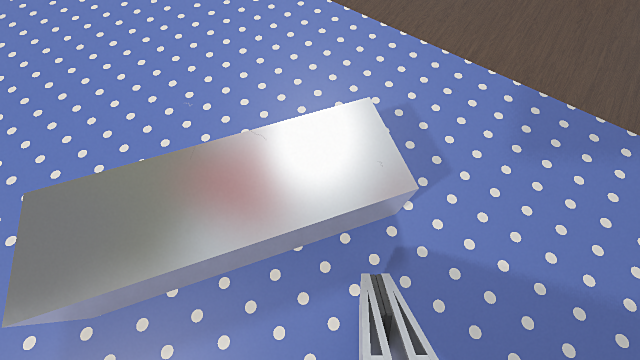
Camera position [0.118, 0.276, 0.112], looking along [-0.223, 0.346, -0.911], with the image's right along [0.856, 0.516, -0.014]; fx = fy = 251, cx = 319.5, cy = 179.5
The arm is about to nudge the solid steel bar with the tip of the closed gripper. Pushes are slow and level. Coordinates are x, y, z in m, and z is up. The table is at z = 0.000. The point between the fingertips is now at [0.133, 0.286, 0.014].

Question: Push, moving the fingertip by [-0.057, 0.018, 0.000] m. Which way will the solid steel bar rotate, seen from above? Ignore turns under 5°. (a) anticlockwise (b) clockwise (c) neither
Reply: a

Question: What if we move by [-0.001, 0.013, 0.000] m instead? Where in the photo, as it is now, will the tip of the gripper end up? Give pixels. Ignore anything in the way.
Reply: [385, 257]
